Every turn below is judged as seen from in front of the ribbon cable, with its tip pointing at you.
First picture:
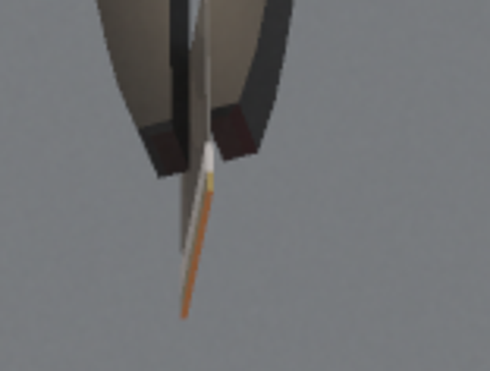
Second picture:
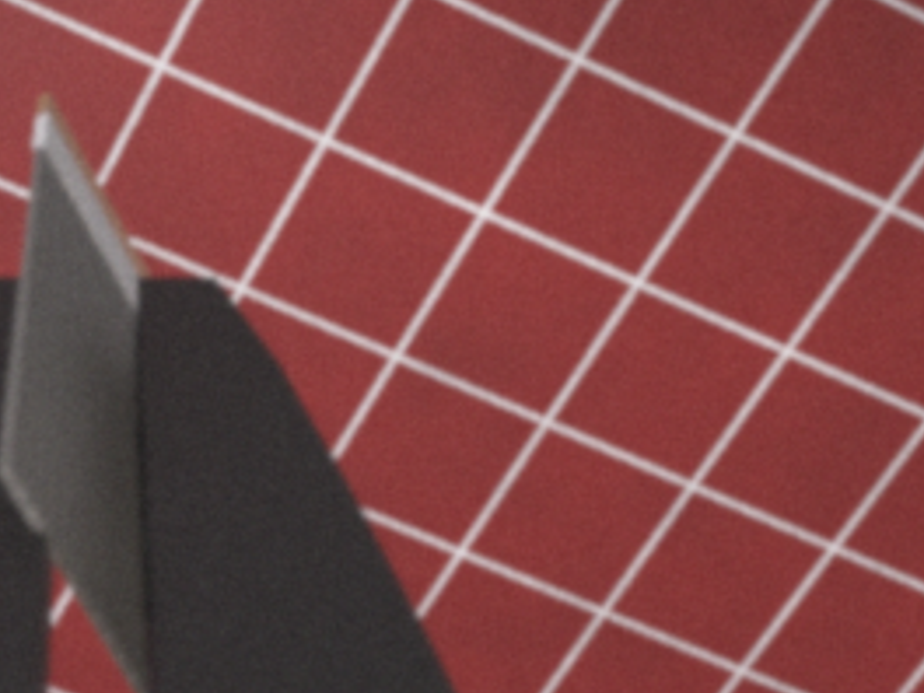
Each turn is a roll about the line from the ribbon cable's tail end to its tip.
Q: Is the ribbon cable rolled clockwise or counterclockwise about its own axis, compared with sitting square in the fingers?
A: Clockwise
